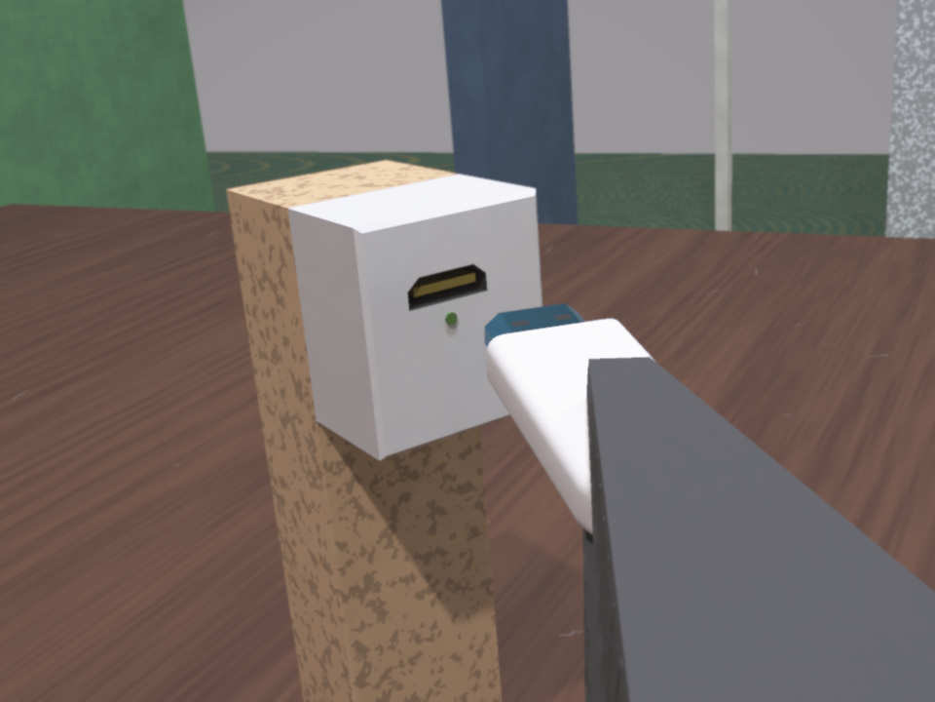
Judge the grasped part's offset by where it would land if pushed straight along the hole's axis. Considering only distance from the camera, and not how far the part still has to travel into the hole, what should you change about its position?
Move it closer to the camera
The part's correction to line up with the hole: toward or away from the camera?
Toward
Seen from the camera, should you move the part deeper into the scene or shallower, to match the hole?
Shallower
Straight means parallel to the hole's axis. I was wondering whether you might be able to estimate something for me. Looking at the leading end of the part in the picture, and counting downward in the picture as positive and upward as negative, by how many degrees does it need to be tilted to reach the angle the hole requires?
+17°
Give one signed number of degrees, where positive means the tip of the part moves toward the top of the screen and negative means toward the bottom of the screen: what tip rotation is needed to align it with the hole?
-17
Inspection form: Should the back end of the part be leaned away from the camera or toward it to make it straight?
The back end should be leaned 11° away from the camera.
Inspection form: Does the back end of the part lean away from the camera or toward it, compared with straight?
The back end leans 11° toward the camera.
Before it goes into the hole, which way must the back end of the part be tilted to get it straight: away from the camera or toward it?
The back end must be tilted 11° away from the camera.
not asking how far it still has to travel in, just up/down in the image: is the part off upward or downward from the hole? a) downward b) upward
a
